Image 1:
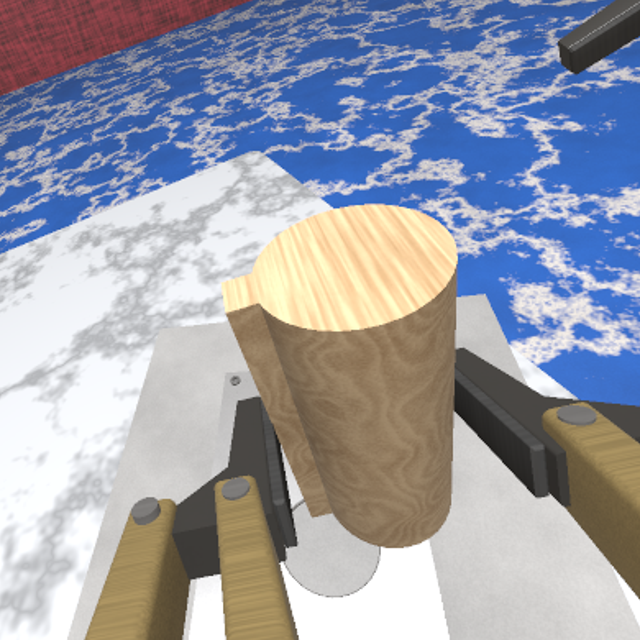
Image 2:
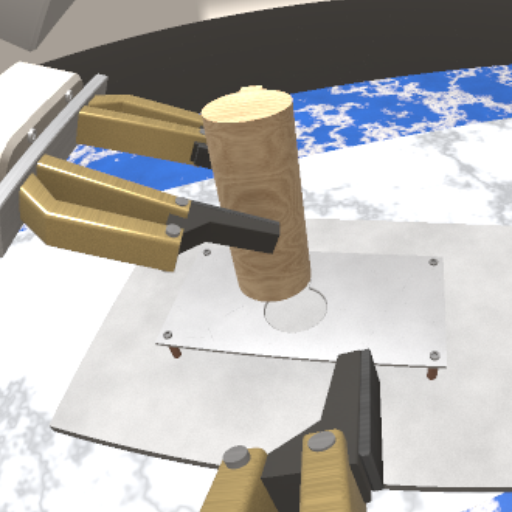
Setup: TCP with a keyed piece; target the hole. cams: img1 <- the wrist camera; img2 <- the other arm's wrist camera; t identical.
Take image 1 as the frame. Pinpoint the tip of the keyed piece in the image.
[384, 485]

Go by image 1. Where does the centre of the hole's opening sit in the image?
[328, 541]

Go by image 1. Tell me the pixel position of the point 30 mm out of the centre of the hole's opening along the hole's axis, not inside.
[317, 500]

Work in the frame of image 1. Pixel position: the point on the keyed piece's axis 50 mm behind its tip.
[364, 364]

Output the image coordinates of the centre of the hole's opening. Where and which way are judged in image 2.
[295, 307]

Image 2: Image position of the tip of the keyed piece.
[274, 276]

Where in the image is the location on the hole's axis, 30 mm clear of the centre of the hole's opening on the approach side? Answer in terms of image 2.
[287, 264]

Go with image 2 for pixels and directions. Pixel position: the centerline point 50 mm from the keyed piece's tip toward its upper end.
[256, 172]

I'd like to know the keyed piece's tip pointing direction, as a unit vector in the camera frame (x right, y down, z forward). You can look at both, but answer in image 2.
[0.04, 0.79, 0.61]

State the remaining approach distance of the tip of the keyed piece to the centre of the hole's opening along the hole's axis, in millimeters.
40 mm

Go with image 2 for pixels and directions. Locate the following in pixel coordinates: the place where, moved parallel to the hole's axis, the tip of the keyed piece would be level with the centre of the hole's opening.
[287, 336]

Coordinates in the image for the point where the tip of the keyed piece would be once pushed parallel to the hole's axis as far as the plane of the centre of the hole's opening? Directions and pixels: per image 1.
[388, 544]

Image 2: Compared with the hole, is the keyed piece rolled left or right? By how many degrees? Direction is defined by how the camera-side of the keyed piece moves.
Right, 12.2°

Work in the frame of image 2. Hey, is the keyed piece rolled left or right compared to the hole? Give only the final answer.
Right

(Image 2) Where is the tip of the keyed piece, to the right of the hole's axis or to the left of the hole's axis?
Left

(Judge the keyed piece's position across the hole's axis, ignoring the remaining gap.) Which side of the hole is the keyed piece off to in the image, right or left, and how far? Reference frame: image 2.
Left, 7 mm

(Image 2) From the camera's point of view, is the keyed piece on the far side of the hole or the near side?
The near side

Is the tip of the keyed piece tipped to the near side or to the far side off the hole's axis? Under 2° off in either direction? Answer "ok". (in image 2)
Near side

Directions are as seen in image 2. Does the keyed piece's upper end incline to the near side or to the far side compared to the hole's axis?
Far side

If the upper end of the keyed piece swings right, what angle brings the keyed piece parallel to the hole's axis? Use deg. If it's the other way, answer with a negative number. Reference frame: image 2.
-0.9

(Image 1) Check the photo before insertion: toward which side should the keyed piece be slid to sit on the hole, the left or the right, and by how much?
The left, 19 mm

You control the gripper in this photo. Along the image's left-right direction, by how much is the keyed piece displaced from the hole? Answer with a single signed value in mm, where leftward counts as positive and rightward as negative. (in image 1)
-19 mm
